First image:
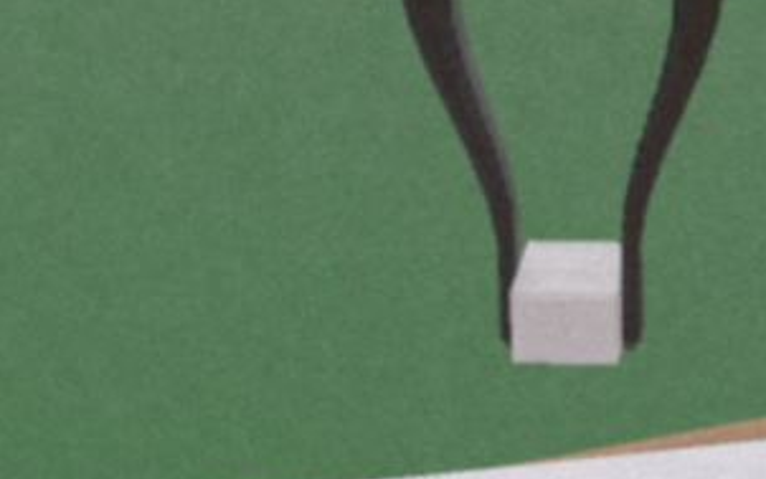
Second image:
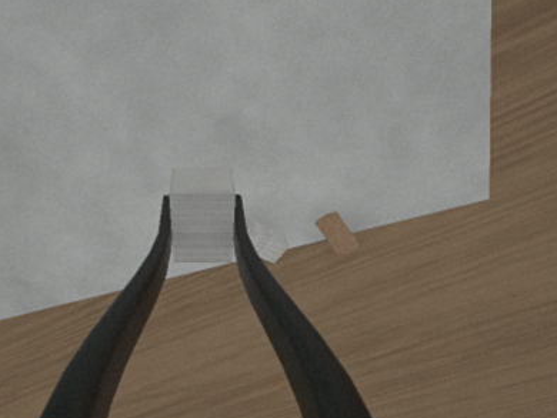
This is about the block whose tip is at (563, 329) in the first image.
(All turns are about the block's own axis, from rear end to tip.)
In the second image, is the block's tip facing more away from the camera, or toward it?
away
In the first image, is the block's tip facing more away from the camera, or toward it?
toward
